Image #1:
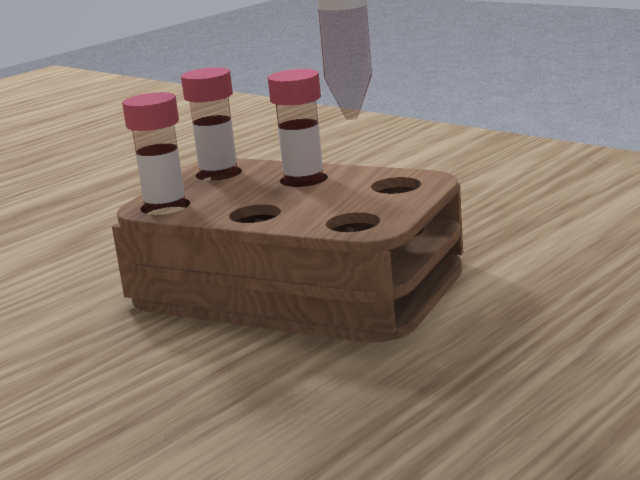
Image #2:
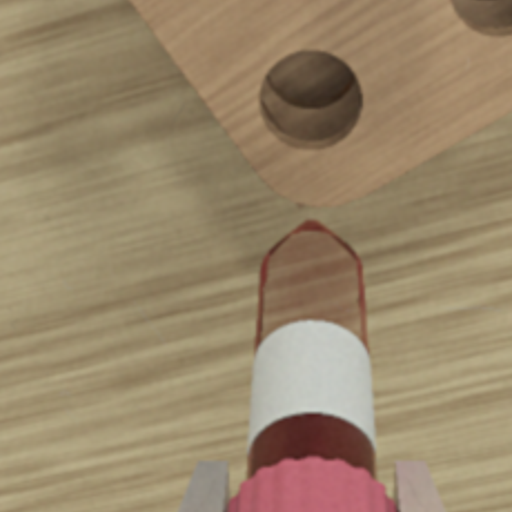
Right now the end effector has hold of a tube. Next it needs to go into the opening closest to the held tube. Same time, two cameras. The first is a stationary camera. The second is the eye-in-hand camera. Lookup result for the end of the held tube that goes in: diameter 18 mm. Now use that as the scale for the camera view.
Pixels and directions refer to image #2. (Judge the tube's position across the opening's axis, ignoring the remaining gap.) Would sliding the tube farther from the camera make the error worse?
Yes
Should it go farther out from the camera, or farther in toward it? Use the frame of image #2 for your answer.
Farther in toward the camera, 5.3 mm.
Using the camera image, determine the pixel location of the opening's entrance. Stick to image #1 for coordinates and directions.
(352, 222)
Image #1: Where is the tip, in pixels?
(351, 118)
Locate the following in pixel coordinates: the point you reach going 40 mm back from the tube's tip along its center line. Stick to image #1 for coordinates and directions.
(342, 12)
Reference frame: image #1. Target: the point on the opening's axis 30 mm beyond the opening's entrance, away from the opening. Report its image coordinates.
(346, 150)
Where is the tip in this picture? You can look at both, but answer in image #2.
(311, 229)
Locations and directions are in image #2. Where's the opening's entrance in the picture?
(310, 101)
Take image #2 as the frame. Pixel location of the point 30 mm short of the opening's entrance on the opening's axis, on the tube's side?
(310, 168)
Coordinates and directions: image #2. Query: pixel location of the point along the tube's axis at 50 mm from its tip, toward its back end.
(311, 399)
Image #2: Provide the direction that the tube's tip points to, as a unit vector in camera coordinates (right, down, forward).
[0.00, -0.67, 0.74]
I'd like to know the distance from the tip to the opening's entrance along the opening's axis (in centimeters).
4.37 cm
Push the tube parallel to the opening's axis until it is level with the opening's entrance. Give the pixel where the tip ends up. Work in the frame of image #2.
(311, 125)
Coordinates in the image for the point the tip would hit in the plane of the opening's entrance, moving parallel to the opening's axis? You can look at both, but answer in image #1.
(360, 225)
